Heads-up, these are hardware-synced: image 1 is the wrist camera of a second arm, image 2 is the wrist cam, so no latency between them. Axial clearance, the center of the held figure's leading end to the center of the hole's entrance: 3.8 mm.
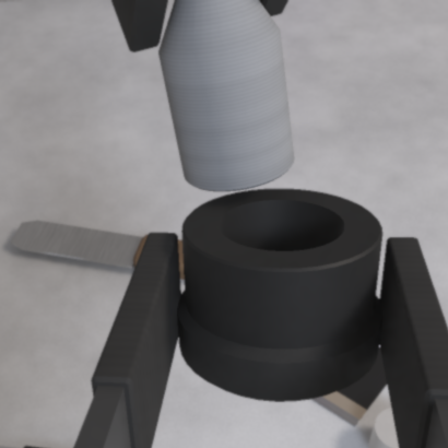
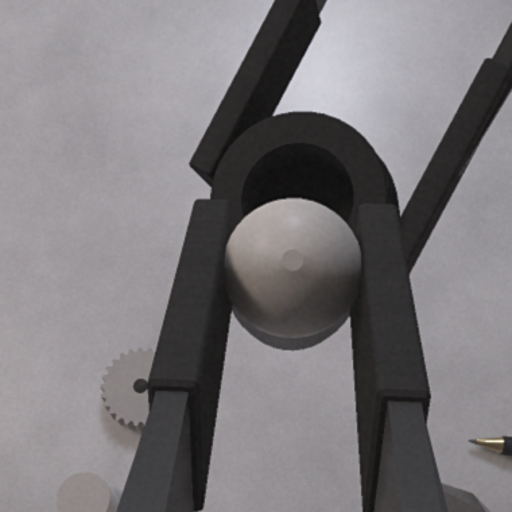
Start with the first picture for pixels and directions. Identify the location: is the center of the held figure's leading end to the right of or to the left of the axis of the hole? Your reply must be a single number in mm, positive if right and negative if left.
-7.3

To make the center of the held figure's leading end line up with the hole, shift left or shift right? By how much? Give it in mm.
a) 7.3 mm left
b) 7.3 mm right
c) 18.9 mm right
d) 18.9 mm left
b

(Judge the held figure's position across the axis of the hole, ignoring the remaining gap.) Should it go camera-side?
Yes.

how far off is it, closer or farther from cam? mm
farther, 15.9 mm

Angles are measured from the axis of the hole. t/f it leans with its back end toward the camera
true

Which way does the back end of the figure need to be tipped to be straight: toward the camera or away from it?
The back end needs to be tipped away from the camera.
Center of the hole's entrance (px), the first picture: (281, 223)
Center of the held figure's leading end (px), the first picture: (239, 168)
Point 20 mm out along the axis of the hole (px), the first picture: (285, 99)
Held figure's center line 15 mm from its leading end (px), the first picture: (225, 85)
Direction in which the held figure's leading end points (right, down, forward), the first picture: [0.16, 0.81, 0.56]
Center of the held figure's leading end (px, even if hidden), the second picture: (291, 293)
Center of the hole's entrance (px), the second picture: (296, 198)
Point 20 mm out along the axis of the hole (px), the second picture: (278, 174)
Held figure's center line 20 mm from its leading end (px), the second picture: (291, 282)
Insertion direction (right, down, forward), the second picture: [0.22, 0.06, 0.97]
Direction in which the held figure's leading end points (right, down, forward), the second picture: [0.07, 0.05, 1.00]
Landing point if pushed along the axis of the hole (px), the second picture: (294, 295)
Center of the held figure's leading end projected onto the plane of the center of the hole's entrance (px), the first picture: (239, 188)
